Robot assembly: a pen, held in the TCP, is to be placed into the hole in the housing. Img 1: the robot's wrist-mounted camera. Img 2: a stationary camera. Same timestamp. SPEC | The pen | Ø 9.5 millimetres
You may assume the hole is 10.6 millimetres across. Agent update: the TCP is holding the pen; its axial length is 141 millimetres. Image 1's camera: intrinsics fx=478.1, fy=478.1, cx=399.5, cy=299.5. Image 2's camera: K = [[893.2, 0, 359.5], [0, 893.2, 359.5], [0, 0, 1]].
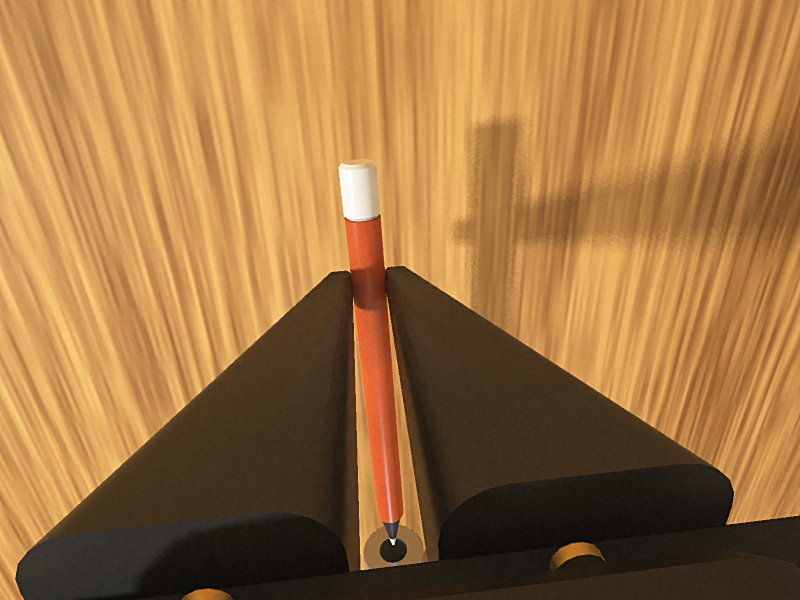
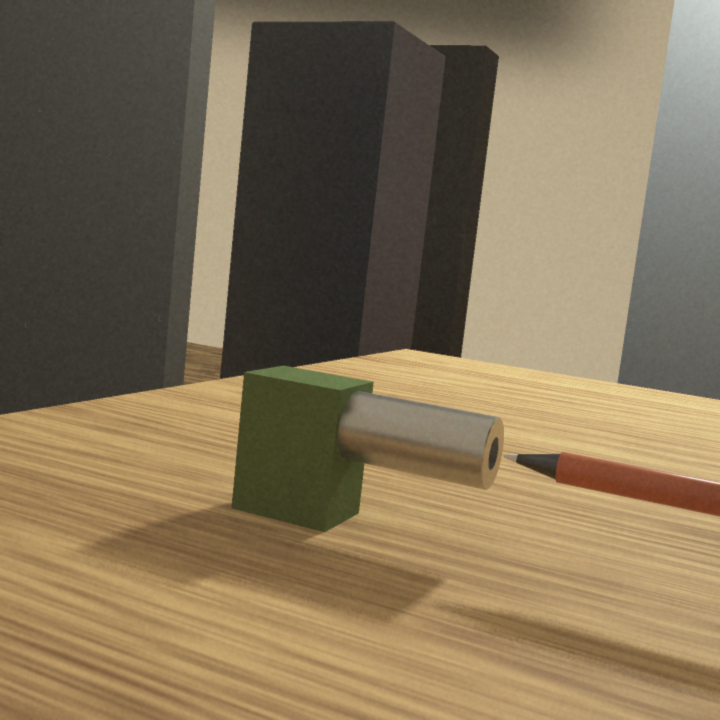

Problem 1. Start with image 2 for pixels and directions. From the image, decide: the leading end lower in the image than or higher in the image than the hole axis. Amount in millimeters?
Lower, 0.1 mm
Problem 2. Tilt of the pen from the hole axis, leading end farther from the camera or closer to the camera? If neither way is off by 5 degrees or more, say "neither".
neither
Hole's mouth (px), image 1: (393, 549)
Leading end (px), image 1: (393, 543)
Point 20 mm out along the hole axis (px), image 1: (390, 512)
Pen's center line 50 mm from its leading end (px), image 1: (383, 442)
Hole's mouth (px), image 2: (493, 453)
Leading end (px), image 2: (503, 455)
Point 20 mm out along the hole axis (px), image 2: (557, 466)
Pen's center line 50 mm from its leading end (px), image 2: (673, 489)
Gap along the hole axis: 3.3 mm
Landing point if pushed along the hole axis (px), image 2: (493, 453)
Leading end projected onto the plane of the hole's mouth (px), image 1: (394, 549)
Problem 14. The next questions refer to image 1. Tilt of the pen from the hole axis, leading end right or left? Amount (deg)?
0 degrees
